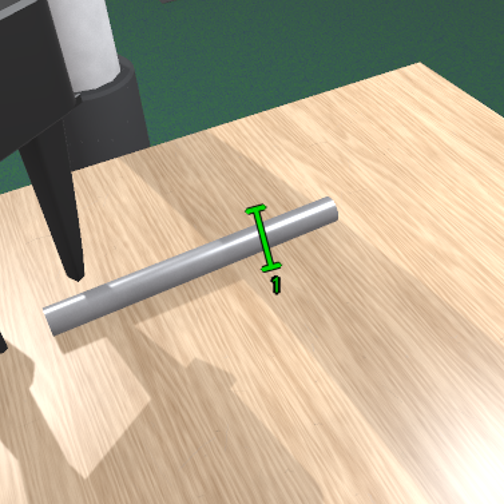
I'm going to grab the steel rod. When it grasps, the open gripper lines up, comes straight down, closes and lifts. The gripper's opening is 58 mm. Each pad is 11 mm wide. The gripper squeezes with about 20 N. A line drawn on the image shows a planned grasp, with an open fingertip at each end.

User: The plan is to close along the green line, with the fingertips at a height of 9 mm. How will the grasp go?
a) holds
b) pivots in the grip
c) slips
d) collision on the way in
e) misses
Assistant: b
